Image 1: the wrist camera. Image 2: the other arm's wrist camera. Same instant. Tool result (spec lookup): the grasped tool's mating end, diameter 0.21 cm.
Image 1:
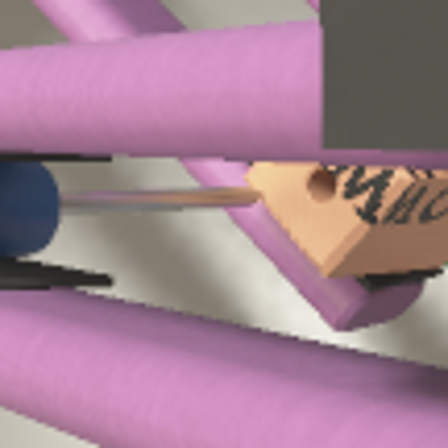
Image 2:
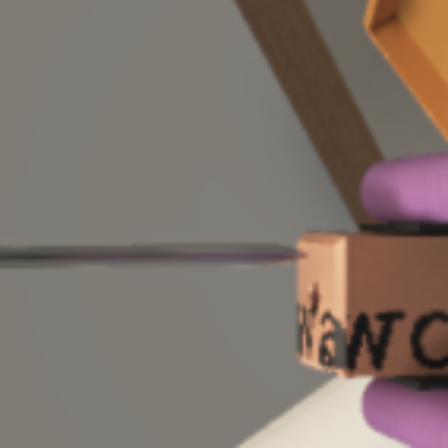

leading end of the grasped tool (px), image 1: (264, 195)
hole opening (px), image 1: (319, 186)
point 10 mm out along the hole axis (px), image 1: (261, 188)
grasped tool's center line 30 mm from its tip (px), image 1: (72, 204)
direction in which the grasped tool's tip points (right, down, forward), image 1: [0.70, 0.02, 0.71]
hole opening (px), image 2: (313, 297)
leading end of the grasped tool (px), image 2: (308, 254)
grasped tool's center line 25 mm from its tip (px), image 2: (59, 256)
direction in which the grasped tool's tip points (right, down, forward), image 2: [0.93, 0.00, 0.37]
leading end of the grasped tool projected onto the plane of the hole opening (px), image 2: (323, 254)
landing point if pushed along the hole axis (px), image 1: (273, 195)
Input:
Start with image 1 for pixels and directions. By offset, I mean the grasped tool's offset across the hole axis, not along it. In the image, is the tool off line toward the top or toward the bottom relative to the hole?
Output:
Toward the bottom
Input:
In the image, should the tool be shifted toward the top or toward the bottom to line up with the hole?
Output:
Toward the top
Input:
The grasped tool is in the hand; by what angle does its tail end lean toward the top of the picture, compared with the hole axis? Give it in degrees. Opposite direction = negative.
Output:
0
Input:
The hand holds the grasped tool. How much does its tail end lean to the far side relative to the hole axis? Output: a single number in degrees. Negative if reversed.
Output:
0
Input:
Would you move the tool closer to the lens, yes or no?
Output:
Yes
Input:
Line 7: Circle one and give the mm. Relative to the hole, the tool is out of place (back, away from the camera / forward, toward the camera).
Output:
Back, away from the camera, 5 mm
